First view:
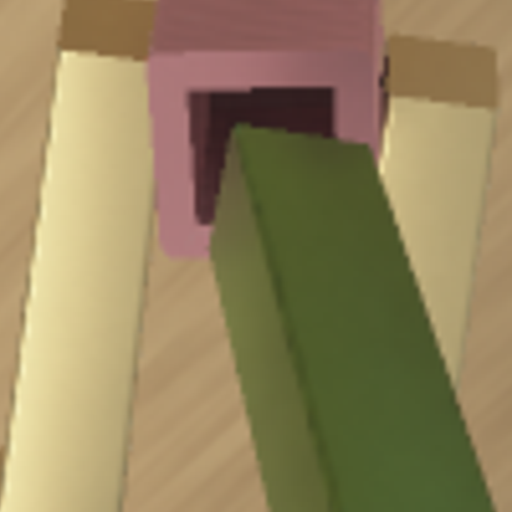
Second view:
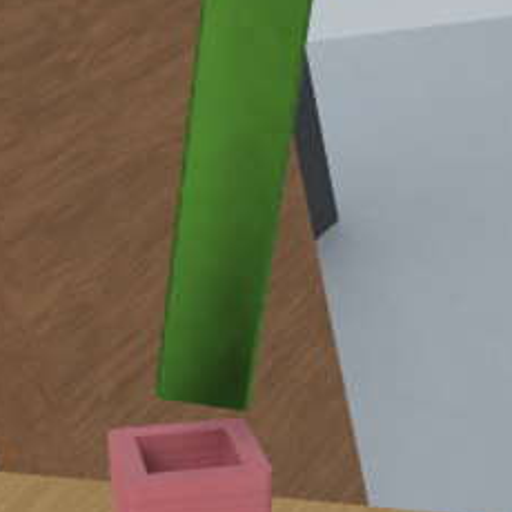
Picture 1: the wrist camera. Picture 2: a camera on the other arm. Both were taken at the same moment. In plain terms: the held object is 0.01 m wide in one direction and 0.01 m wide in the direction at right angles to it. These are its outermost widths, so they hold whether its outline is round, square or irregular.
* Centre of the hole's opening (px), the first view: (264, 156)
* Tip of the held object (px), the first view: (290, 200)
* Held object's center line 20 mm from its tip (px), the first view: (328, 336)
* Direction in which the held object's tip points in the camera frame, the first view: [-0.17, -0.60, 0.78]
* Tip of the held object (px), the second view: (204, 389)
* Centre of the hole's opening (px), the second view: (187, 450)
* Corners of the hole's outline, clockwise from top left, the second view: (133, 436), (224, 428), (243, 464), (147, 474)
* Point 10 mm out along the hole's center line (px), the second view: (184, 362)
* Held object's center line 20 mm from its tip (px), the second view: (230, 198)
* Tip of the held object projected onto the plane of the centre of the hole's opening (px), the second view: (205, 449)
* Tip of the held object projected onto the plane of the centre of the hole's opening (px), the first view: (293, 158)
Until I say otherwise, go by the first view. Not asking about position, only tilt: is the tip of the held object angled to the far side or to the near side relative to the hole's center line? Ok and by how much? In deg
1.2° to the far side
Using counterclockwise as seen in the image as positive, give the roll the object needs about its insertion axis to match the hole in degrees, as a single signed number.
13.9
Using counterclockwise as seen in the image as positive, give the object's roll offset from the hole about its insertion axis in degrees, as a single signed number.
-13.9
